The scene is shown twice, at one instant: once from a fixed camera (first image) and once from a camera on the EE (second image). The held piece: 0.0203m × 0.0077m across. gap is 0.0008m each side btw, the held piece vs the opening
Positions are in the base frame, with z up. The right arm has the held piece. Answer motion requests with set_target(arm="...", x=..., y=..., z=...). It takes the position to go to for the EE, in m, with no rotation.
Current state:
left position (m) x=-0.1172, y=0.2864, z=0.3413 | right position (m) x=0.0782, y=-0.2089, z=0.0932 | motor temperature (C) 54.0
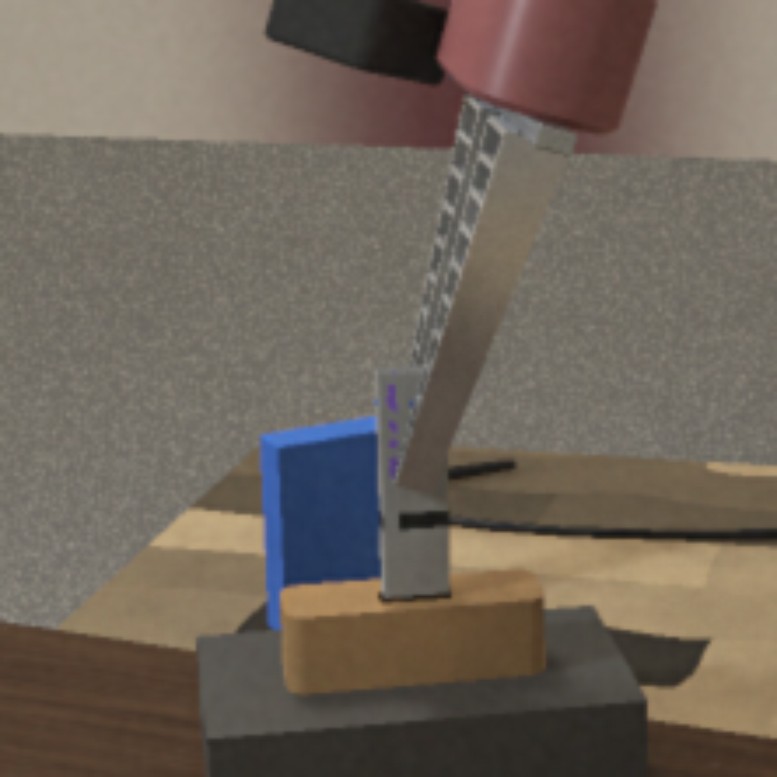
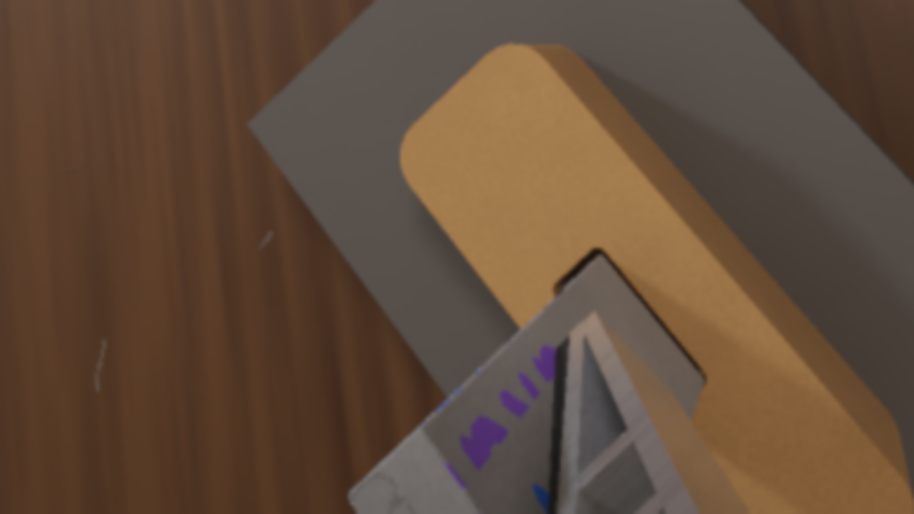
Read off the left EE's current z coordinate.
0.3413 m
